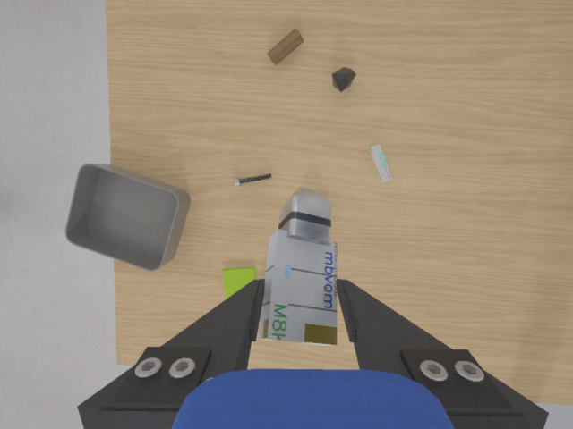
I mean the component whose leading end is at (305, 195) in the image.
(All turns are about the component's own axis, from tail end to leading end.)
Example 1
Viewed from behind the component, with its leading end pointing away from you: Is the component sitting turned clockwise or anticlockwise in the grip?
Clockwise
